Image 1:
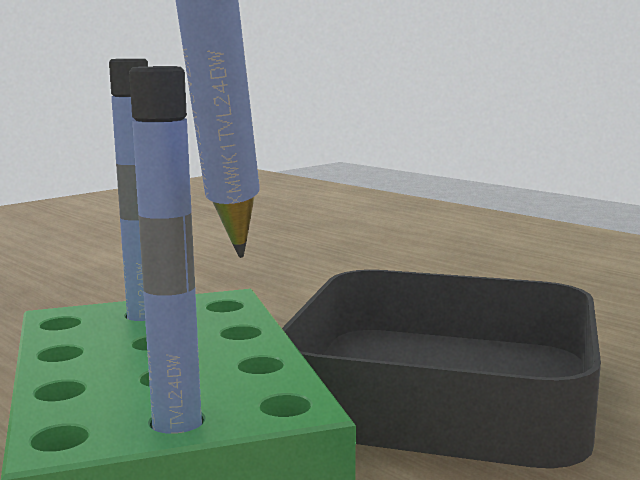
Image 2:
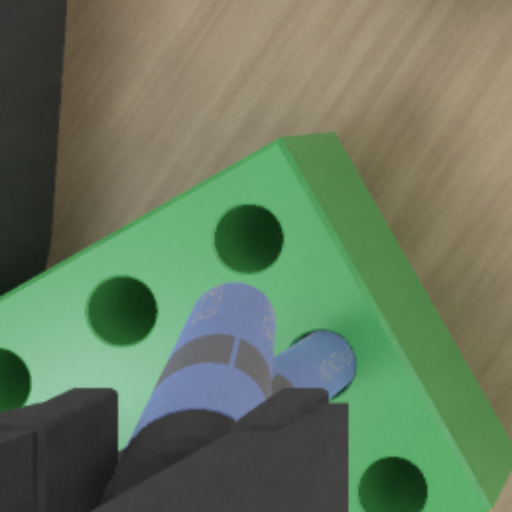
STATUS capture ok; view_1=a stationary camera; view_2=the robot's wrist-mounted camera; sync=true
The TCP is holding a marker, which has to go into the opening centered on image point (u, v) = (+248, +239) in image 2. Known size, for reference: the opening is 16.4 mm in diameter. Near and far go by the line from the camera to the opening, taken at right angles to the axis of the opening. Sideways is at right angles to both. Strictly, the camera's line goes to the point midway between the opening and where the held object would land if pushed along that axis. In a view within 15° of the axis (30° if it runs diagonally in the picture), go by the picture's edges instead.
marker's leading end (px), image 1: (241, 256)
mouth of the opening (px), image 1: (285, 404)
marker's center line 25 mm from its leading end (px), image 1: (230, 178)
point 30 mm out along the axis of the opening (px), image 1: (283, 315)
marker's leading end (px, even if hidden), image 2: (236, 307)
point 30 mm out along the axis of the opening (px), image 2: (201, 253)
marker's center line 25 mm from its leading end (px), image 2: (231, 326)
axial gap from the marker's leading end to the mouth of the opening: 53 mm
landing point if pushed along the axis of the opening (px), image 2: (312, 273)
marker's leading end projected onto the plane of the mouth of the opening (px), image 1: (246, 423)
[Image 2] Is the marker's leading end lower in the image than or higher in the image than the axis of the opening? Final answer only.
lower
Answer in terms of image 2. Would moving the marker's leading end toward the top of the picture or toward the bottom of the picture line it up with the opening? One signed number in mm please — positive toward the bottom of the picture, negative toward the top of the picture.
-13
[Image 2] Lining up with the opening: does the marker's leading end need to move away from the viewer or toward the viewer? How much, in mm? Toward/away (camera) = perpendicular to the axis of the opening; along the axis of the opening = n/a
11 mm away
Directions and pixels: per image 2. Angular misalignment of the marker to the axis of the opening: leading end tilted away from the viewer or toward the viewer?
away
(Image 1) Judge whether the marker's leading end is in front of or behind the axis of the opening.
in front
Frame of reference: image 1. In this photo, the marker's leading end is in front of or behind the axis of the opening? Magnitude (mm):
12 mm in front
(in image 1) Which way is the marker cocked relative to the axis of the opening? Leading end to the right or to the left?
right
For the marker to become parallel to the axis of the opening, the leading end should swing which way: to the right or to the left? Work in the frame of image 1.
left
